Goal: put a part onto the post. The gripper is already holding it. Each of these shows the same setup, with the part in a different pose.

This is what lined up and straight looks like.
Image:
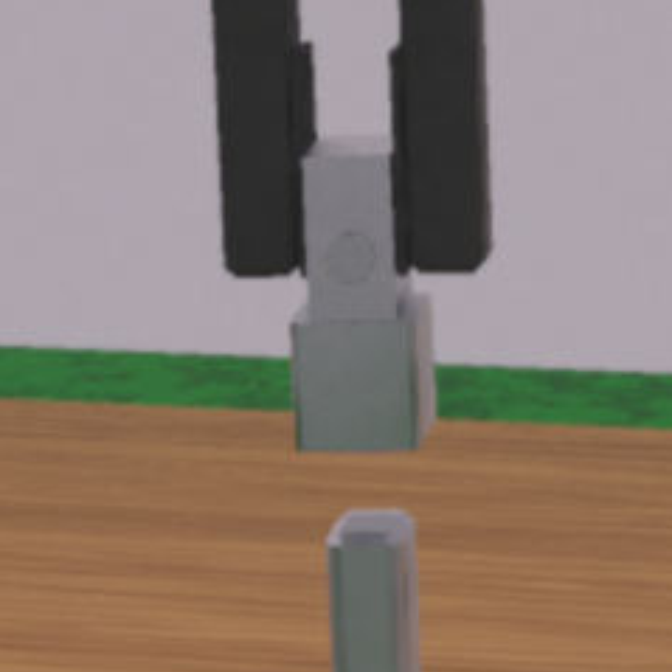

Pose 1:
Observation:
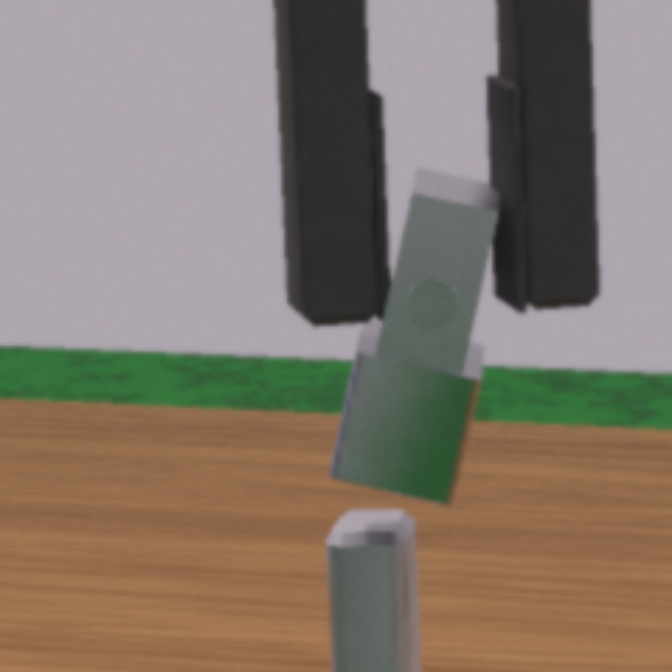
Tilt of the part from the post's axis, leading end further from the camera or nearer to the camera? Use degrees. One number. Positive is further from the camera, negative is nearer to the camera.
2
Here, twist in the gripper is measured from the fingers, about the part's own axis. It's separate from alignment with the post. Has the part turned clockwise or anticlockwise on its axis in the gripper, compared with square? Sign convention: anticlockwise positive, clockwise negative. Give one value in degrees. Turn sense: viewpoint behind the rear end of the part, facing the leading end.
-15
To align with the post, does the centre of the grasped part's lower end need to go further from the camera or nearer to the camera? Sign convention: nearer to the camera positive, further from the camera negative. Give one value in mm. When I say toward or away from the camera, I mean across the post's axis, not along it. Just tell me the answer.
-7
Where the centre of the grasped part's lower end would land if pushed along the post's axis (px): (395, 531)
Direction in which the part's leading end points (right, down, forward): [-0.22, 0.95, 0.22]

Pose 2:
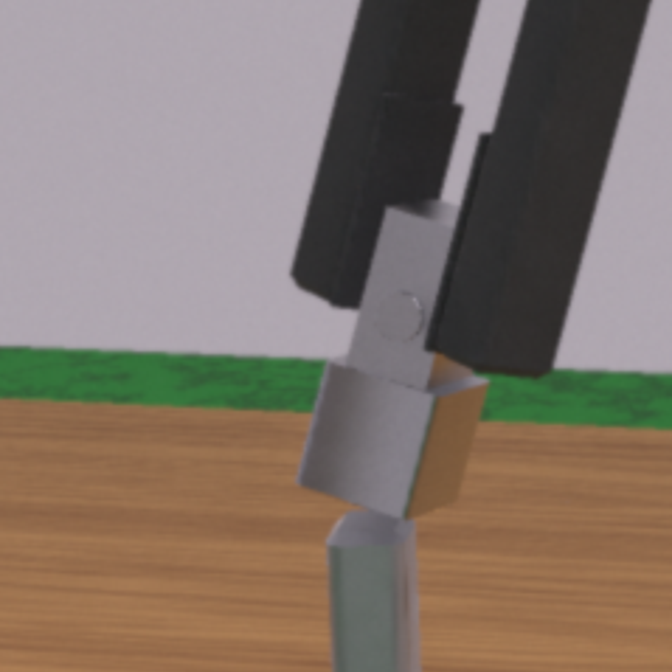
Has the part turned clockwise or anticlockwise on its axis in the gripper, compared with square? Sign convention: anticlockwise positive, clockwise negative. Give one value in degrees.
31
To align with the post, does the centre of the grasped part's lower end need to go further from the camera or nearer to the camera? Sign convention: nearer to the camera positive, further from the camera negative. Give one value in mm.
2
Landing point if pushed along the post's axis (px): (377, 517)
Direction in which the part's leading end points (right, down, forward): [-0.25, 0.95, 0.18]

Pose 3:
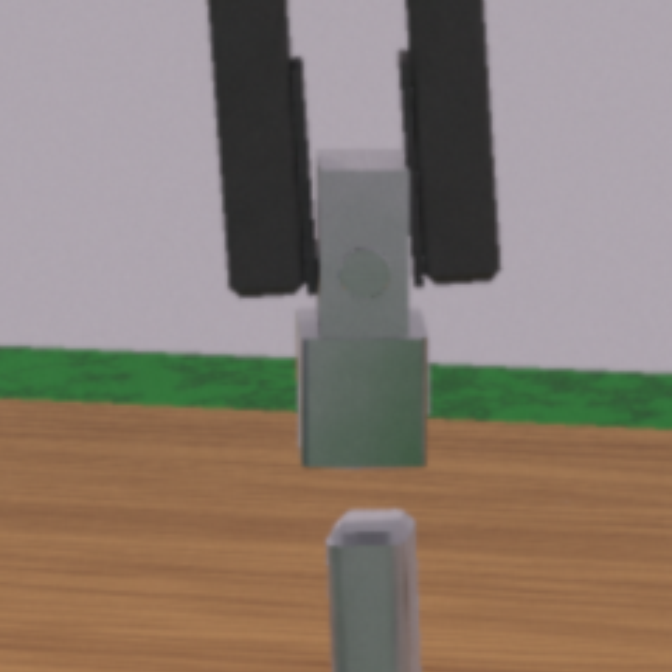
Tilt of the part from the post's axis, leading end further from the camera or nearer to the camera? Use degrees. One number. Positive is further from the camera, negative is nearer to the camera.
0
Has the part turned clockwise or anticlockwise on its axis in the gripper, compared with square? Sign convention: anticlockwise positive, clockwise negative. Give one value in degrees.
2
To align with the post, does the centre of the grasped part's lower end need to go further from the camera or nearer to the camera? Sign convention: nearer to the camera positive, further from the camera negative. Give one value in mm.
-4
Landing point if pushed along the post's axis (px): (364, 528)
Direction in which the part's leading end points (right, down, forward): [0.00, 0.98, 0.20]

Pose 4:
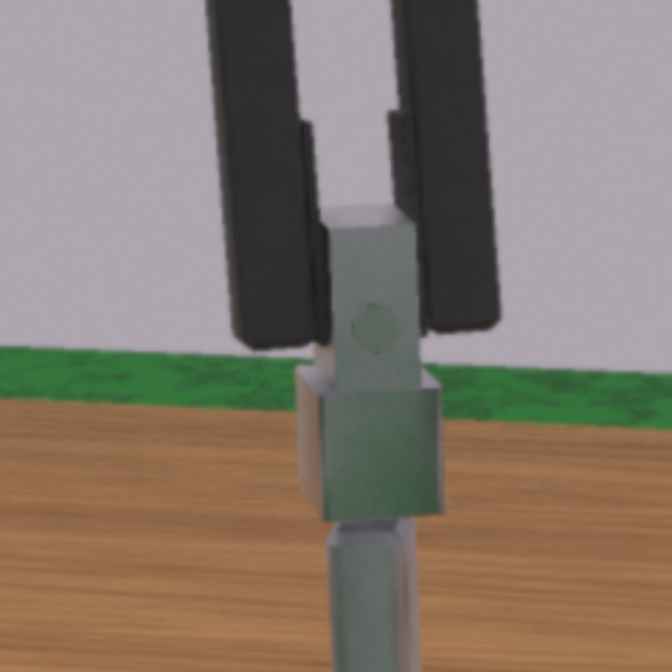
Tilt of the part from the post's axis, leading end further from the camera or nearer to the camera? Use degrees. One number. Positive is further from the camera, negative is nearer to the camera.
0
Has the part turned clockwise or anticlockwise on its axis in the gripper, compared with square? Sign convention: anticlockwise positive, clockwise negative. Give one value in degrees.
0
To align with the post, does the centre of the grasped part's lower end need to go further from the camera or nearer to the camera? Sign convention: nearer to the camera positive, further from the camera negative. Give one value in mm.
2
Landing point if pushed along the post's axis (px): (372, 516)
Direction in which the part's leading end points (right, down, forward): [0.04, 0.98, 0.19]

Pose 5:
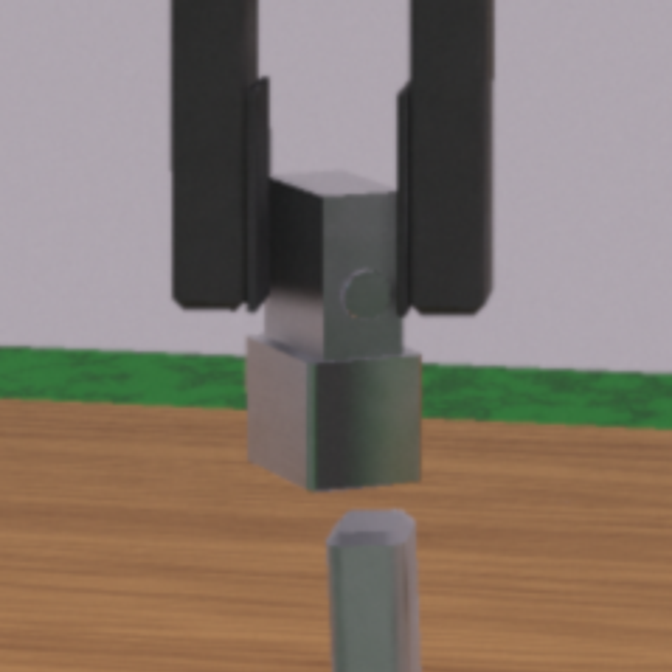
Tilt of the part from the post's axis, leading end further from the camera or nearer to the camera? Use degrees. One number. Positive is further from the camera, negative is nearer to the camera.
0
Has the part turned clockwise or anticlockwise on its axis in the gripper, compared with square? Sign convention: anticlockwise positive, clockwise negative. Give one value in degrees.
30
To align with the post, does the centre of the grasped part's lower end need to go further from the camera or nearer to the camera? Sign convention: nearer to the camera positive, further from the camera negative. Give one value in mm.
1
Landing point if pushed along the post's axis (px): (335, 520)
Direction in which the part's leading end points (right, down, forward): [0.00, 0.98, 0.20]

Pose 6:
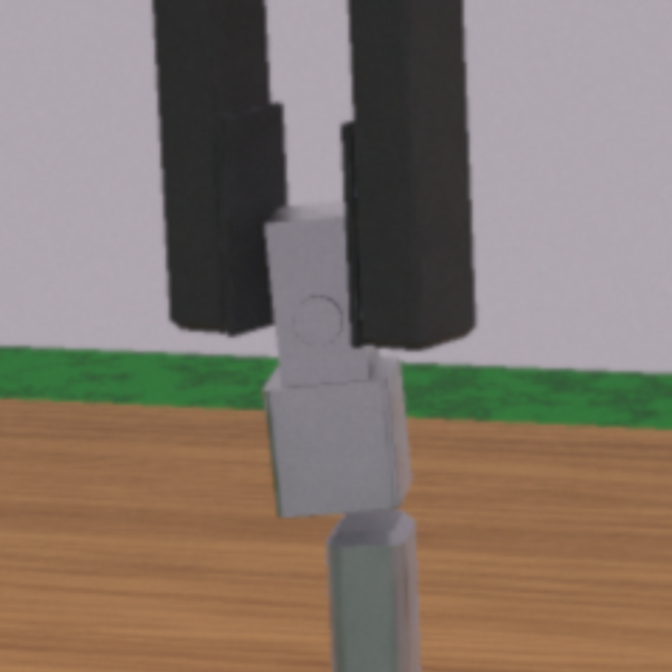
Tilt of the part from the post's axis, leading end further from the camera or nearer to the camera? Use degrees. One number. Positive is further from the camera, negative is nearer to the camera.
-3
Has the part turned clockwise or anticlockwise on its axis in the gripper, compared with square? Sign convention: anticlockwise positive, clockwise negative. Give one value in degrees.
31
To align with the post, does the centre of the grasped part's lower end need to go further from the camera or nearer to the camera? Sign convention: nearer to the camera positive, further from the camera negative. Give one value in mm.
1
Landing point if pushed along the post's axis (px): (346, 520)
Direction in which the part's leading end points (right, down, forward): [0.10, 0.98, 0.15]

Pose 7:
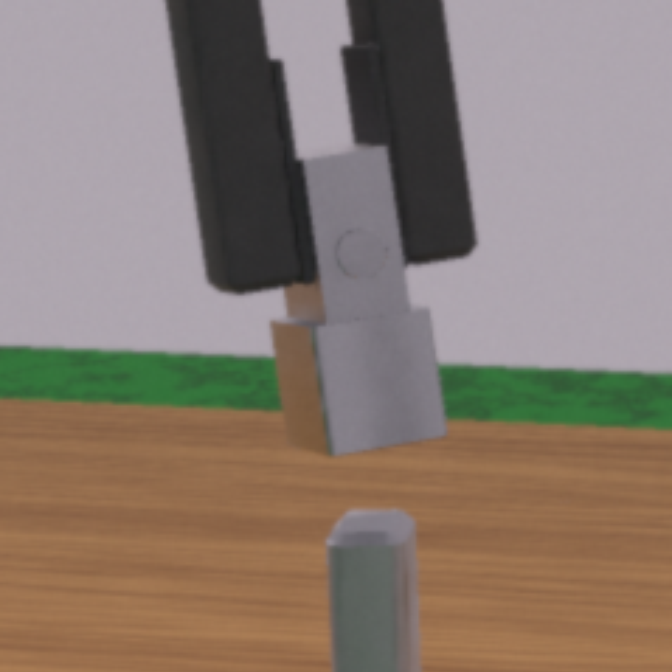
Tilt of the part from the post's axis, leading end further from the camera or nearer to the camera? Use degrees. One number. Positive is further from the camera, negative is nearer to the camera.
-5
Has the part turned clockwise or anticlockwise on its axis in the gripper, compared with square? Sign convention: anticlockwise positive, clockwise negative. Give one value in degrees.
0
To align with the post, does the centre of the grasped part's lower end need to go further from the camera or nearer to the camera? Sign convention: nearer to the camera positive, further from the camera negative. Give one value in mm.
0
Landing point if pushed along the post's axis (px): (370, 520)
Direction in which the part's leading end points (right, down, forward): [0.14, 0.98, 0.11]
